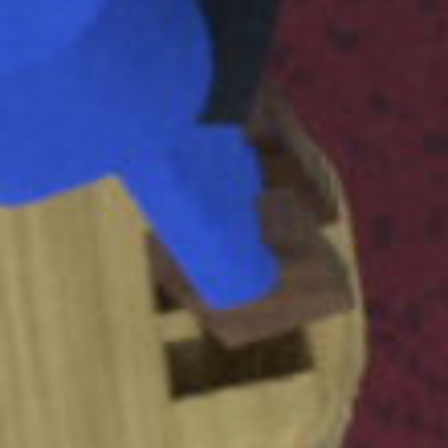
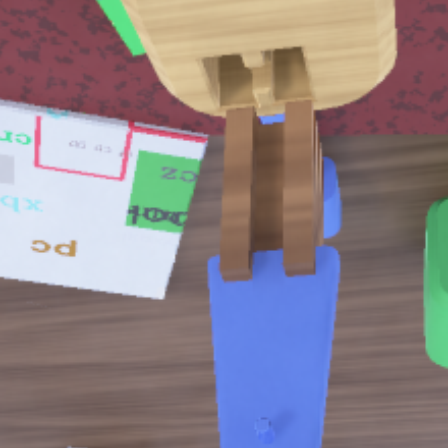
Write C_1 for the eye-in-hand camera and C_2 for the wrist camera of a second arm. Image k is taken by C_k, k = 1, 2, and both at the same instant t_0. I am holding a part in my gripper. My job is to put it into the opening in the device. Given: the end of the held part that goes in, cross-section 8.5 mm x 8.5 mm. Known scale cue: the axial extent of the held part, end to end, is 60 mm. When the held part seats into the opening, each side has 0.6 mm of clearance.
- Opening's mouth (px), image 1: [232, 312]
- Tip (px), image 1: [282, 265]
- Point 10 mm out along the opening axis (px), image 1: [233, 264]
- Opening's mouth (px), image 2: [258, 80]
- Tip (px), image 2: [276, 132]
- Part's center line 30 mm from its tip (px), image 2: [271, 396]
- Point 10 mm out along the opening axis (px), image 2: [260, 175]
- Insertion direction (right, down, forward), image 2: [-0.02, -0.98, 0.19]
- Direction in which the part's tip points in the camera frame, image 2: [0.03, -0.91, 0.42]
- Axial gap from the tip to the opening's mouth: 3.9 mm
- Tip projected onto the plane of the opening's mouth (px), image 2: [275, 96]
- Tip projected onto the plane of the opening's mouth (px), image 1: [280, 283]
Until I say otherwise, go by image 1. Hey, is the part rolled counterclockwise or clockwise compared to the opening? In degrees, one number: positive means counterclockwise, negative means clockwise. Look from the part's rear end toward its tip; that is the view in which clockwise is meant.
1
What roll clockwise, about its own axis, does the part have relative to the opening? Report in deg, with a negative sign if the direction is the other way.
-1
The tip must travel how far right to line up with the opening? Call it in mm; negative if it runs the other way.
-3.1
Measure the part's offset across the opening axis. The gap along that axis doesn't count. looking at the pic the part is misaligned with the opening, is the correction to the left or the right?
to the left
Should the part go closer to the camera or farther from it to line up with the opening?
Closer
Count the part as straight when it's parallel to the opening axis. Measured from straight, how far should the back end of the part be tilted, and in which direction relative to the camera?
4°, away from the camera
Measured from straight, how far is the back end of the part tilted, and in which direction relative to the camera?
4°, toward the camera
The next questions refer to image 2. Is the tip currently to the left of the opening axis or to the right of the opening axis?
Right
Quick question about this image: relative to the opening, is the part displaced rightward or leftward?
It's displaced rightward.
